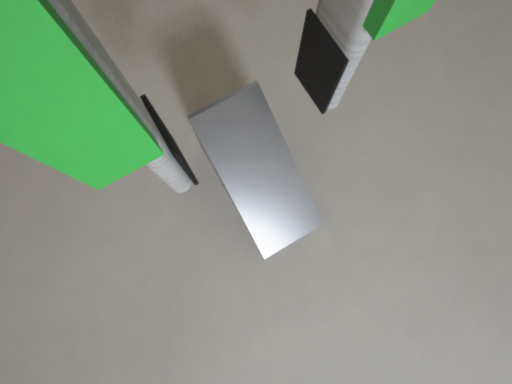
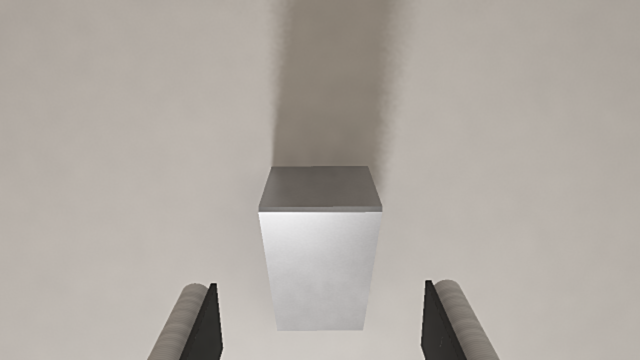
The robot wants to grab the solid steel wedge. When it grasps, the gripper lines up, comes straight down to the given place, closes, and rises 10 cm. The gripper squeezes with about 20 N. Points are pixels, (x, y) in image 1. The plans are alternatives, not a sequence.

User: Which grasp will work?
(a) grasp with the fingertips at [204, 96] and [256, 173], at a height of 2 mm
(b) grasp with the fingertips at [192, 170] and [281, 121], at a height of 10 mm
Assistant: (b)

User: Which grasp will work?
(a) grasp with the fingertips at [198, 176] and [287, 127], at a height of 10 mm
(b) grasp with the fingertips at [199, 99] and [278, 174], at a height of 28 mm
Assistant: (a)

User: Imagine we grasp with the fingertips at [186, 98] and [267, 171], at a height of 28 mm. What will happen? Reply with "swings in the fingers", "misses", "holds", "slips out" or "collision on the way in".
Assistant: slips out

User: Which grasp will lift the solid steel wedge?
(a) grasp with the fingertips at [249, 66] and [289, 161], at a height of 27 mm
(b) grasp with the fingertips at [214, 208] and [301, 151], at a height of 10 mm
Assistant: (b)

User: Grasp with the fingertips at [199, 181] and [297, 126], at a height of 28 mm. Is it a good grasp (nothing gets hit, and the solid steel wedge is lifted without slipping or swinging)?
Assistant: Yes
